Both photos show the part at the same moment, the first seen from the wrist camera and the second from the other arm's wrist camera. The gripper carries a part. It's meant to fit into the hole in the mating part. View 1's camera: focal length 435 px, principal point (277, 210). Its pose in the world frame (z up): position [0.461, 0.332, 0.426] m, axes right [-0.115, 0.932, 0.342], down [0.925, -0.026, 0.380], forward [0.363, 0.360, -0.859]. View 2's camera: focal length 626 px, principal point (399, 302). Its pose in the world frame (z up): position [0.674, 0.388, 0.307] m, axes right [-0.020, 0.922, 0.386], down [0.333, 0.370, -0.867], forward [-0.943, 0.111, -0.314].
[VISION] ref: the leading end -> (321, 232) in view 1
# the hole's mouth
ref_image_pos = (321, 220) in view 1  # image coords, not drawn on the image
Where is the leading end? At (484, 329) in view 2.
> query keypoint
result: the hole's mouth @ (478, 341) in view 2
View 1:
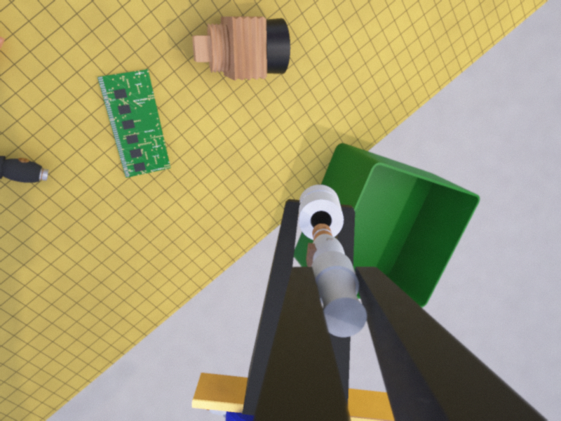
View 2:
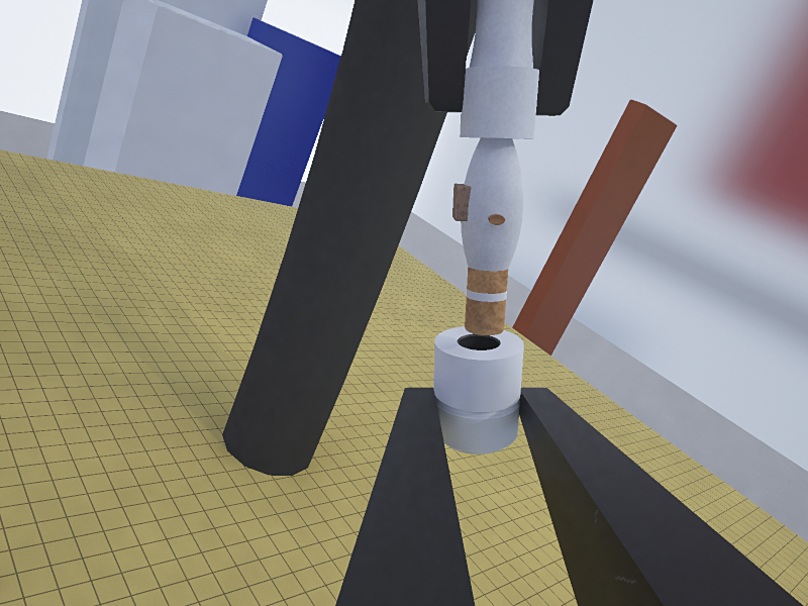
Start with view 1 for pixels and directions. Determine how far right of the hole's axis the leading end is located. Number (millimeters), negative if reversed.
0

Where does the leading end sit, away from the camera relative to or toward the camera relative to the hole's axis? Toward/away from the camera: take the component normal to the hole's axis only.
away

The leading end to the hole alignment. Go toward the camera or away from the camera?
toward

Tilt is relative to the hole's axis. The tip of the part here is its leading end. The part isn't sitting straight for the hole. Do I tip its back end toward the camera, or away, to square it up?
Away

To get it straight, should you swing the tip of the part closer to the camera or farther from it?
closer

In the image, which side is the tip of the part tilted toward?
Left

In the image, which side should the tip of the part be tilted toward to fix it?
Right

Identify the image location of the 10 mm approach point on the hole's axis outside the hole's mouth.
(322, 229)

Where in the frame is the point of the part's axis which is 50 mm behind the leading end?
(334, 279)

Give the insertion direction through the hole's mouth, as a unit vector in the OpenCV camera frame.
[0.04, -0.35, 0.94]

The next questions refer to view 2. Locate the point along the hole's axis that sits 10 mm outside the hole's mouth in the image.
(480, 301)

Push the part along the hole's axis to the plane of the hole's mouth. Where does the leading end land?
(483, 348)

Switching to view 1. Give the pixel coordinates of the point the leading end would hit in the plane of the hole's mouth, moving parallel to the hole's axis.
(321, 228)
